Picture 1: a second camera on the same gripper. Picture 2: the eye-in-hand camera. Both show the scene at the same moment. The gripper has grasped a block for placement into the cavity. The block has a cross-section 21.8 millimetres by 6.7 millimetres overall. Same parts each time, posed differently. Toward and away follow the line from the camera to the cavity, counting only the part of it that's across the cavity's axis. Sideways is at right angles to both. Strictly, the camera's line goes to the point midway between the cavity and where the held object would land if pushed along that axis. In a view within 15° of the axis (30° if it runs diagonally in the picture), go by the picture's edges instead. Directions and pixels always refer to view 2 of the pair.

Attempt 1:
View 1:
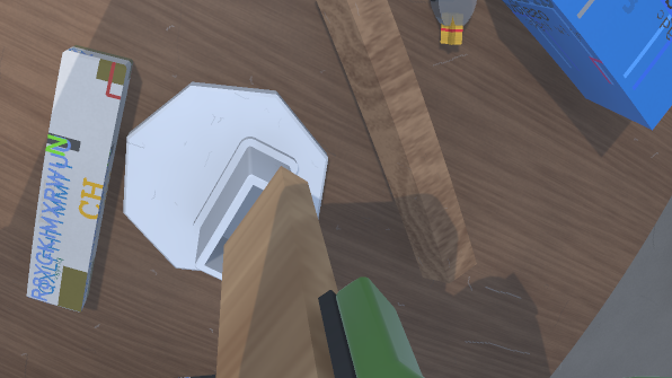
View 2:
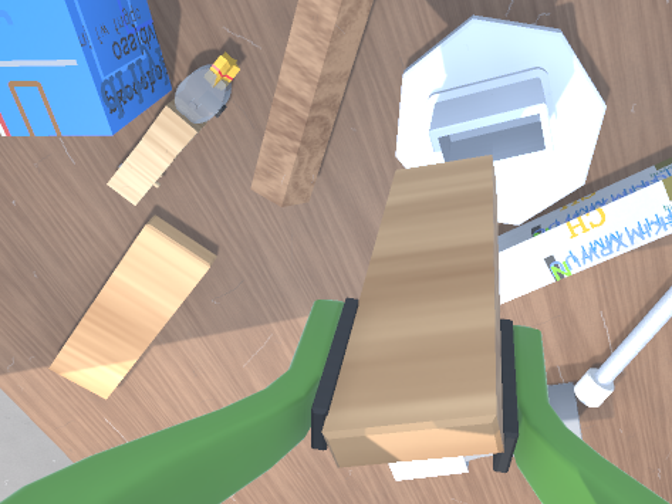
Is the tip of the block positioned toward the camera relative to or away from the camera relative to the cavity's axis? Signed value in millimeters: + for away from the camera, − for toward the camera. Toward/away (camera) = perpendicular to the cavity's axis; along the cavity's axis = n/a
4.1
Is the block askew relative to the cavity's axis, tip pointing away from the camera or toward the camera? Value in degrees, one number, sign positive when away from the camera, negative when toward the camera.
-0.2
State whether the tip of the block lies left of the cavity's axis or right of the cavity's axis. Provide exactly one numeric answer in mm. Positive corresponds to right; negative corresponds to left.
-10.0
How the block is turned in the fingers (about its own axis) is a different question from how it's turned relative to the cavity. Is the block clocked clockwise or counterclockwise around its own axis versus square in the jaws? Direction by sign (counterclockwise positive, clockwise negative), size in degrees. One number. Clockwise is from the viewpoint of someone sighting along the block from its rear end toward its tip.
18.5
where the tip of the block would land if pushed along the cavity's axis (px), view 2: (448,158)
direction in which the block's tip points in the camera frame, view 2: [0.04, -0.60, 0.80]

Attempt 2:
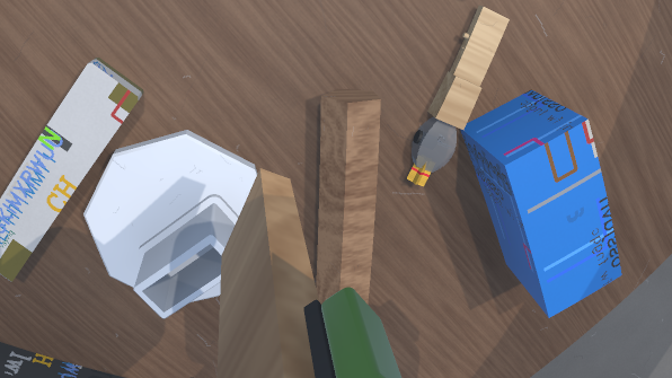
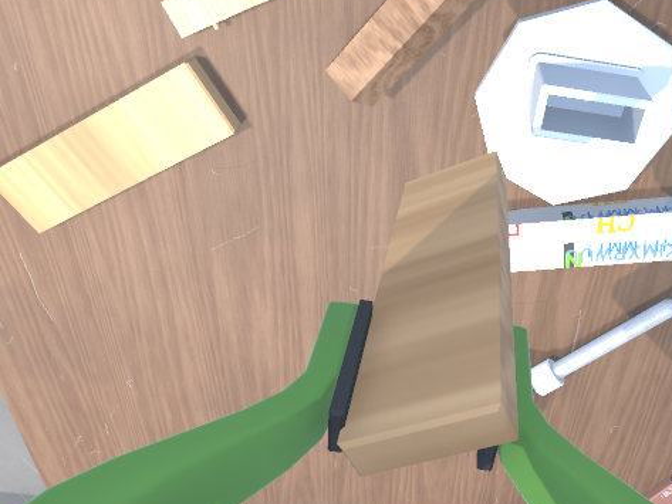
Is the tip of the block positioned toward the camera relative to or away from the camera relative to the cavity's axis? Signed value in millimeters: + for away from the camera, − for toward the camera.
0.4
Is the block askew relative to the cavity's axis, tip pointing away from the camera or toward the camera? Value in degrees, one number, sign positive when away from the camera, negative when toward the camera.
0.6
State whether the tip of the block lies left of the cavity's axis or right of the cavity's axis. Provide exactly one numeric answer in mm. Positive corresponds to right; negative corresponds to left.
-33.3
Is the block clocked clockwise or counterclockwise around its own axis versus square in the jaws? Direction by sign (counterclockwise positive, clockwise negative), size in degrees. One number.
29.4
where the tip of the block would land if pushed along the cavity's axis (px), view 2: (459,144)
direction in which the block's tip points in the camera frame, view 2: [0.05, -0.59, 0.81]

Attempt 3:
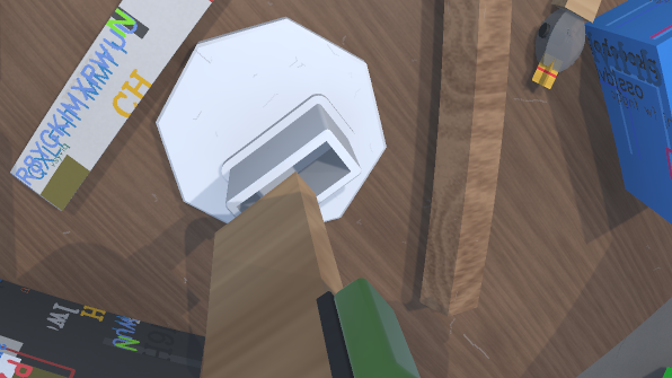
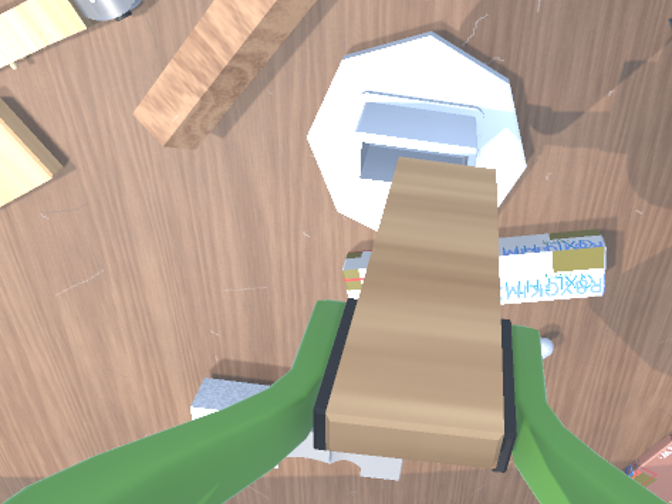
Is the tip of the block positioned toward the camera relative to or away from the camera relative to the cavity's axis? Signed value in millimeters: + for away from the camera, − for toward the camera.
0.4
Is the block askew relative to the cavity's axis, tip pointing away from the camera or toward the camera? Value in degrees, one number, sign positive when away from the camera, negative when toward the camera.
0.5
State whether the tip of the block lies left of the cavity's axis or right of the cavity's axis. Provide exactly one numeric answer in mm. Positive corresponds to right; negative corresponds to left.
7.5
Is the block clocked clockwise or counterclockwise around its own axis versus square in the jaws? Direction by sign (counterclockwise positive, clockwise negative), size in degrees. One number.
1.2
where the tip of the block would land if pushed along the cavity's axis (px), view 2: (446,172)
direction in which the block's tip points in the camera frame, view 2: [0.04, -0.60, 0.80]

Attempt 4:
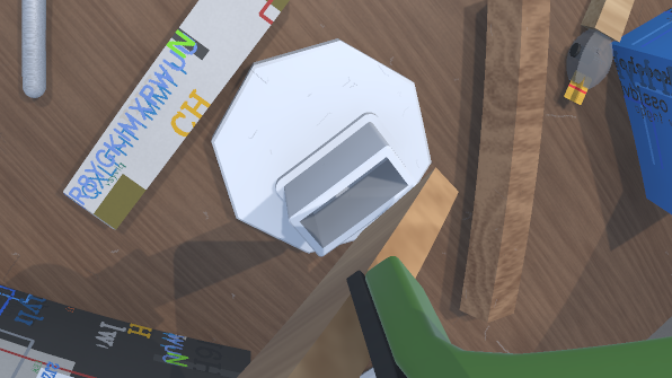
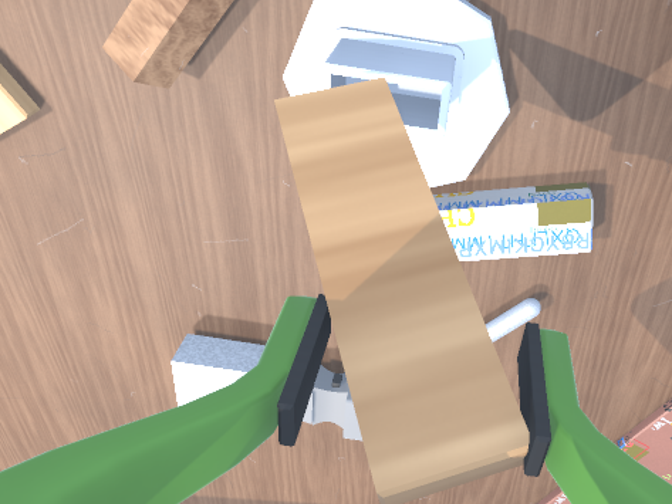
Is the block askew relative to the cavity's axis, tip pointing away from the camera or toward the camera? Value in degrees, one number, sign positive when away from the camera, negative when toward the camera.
-8.0
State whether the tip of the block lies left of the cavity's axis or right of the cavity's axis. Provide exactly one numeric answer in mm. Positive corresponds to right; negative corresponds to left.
-9.8
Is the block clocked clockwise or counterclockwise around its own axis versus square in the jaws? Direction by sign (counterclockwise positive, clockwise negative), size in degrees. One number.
6.9
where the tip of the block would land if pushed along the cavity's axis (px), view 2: (343,80)
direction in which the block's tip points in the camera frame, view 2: [-0.31, -0.81, 0.49]

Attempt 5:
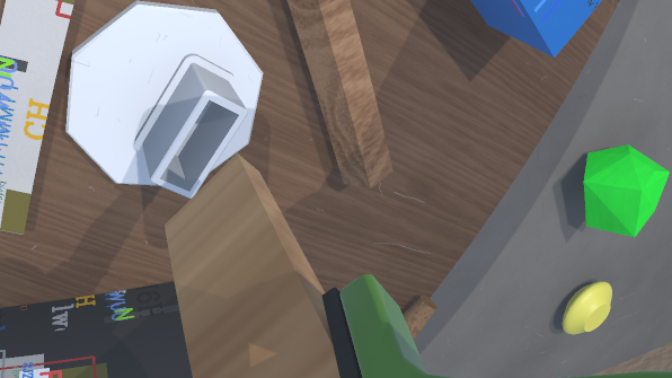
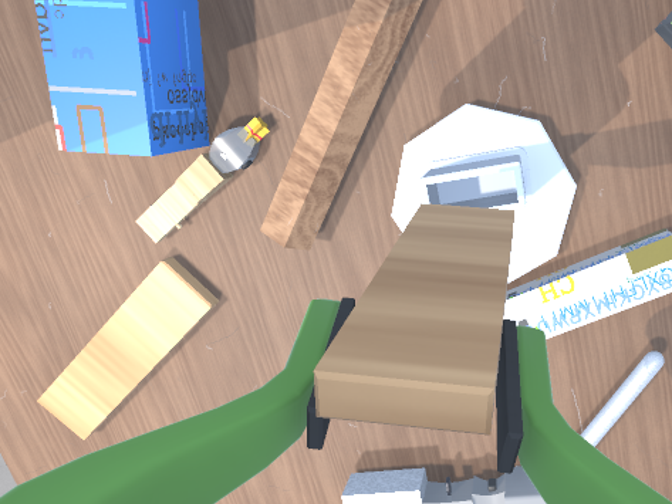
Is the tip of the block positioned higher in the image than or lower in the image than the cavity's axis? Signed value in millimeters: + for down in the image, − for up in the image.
2.2
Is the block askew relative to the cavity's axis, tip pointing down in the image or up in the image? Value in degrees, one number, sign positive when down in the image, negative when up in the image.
-4.9
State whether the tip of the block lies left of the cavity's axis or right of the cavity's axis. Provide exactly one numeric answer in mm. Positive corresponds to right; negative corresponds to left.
0.6
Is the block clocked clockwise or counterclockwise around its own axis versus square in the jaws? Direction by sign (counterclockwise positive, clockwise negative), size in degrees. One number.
5.7
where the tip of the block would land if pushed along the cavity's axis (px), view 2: (474,202)
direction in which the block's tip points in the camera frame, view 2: [0.12, -0.42, 0.90]

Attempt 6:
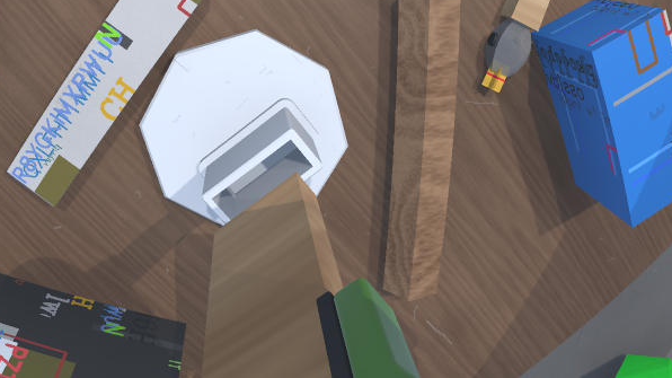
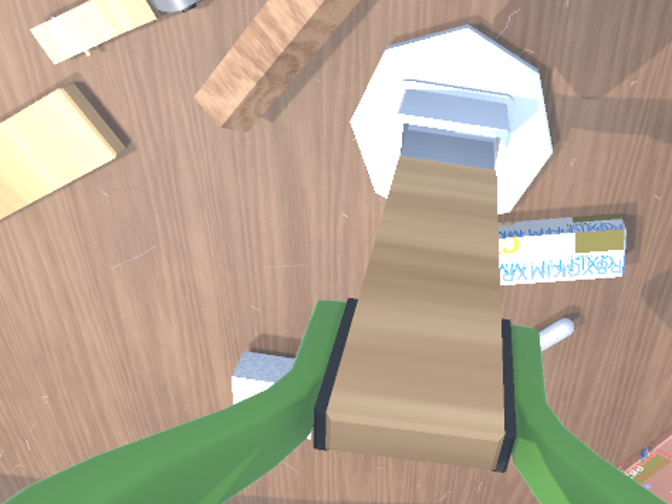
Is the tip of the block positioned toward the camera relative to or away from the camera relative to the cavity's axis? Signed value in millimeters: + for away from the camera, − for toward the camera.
0.0
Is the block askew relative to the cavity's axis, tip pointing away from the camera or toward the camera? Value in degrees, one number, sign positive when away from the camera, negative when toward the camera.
0.0
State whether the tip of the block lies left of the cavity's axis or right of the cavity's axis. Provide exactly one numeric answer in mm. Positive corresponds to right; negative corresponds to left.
0.0
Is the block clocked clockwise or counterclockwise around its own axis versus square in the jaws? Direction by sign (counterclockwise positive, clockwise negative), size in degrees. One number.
0.0
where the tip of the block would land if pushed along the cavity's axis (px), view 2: (449,147)
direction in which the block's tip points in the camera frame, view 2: [0.04, -0.60, 0.80]
